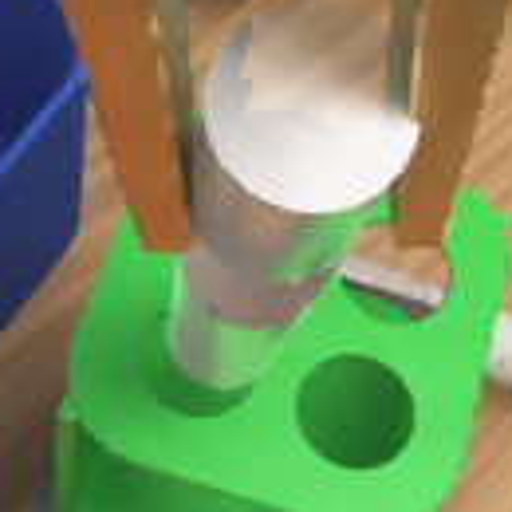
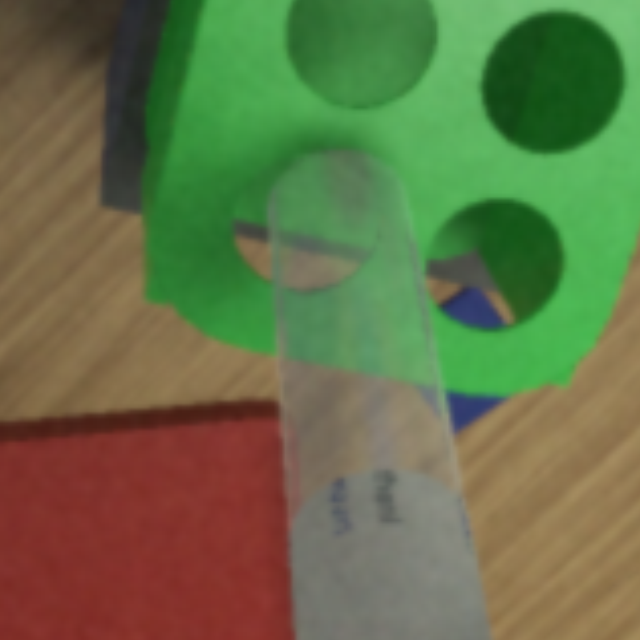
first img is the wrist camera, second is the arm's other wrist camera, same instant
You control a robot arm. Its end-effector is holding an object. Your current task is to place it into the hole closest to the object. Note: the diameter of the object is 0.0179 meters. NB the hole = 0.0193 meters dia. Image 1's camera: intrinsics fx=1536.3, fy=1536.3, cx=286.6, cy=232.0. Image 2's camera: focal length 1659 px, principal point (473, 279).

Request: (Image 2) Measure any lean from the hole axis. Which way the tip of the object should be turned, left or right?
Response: It should be turned to the left.
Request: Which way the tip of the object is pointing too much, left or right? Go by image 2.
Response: It points too much to the right.
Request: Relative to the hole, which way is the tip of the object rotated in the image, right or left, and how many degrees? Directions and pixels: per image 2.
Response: Right, 6 degrees
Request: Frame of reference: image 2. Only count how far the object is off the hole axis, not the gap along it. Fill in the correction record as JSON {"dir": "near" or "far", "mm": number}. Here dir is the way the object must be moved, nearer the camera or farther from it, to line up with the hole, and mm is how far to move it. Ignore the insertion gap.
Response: {"dir": "far", "mm": 2.4}
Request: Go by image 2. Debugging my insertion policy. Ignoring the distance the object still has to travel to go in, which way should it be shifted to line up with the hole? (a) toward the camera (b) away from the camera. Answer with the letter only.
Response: b
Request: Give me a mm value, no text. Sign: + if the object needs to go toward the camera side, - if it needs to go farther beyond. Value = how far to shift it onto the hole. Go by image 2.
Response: -2.4
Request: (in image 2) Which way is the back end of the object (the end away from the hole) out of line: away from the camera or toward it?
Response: Away from the camera
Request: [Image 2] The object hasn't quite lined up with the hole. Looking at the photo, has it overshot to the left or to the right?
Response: It has overshot to the right.
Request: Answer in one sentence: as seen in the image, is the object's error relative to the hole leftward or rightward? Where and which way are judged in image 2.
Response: Its error is rightward.
